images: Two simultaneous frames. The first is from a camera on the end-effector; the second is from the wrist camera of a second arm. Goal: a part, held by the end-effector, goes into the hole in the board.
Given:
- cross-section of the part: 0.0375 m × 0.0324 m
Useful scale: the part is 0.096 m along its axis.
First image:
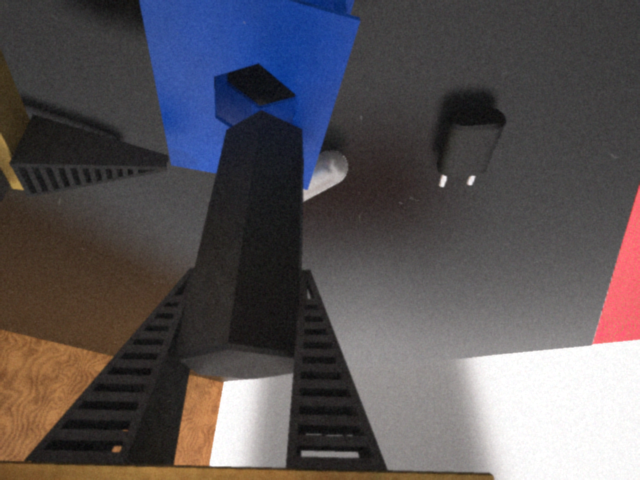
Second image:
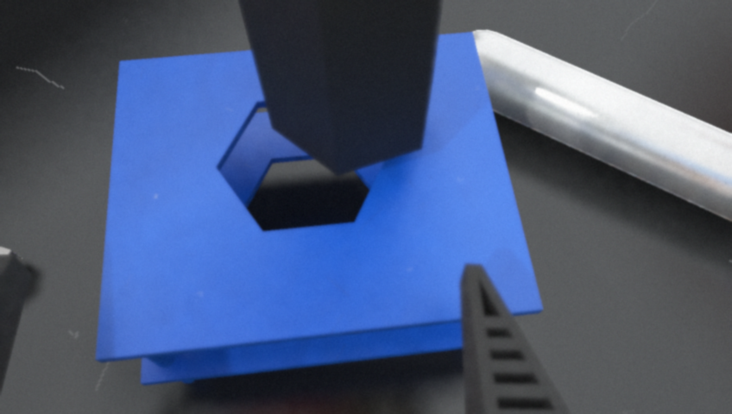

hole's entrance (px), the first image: (255, 107)
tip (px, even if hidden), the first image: (267, 145)
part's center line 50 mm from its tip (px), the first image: (257, 235)
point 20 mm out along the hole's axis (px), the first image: (248, 138)
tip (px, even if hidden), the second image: (354, 107)
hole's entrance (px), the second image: (303, 158)
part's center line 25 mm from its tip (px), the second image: (349, 23)
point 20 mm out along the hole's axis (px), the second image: (294, 106)
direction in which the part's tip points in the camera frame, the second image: [0.02, 0.47, 0.88]
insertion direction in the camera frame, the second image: [-0.01, 0.44, 0.90]
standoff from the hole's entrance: 8 mm
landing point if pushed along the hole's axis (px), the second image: (354, 126)
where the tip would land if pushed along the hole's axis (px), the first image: (269, 134)

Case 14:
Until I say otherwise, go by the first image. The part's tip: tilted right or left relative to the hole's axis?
left

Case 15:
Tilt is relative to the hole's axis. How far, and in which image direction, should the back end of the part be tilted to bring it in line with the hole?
2.1° to the left

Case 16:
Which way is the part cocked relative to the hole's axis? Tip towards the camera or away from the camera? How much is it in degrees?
away, 1.5°

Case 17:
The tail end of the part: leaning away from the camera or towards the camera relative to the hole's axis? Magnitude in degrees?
towards, 1.5°

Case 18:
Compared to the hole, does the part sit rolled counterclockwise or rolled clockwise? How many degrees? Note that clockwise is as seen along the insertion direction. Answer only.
counterclockwise, 13.3°

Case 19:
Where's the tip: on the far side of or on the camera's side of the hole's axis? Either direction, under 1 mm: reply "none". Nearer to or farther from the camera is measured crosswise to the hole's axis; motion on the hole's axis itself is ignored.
far side

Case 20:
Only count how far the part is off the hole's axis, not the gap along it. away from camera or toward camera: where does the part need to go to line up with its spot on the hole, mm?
toward camera, 12 mm
